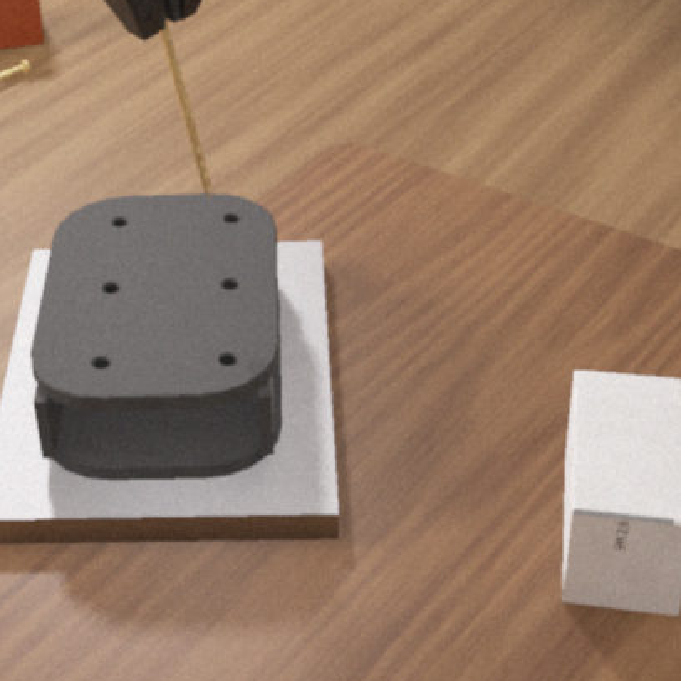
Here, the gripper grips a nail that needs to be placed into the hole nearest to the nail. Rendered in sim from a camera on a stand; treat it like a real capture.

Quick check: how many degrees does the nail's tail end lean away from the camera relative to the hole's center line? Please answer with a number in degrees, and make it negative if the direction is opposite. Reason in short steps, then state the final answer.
If it were straight, the nail would be seen about 57° from end-on
It's seen about 63° from end-on
Its tail end leans 63 - 57 = 6° farther from the camera, so its bottom points closer to the camera
Answer: 6
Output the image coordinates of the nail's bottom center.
[209, 197]
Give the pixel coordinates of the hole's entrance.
[230, 283]
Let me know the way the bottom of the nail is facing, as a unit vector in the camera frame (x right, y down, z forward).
[0.25, 0.85, 0.47]
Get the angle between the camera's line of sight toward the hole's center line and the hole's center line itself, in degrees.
54
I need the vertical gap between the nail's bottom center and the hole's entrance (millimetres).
25.1
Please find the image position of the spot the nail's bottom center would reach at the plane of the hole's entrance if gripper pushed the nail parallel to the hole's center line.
[215, 283]
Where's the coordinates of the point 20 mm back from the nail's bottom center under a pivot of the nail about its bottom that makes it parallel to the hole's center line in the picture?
[204, 123]
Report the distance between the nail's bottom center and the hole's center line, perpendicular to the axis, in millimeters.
3.6
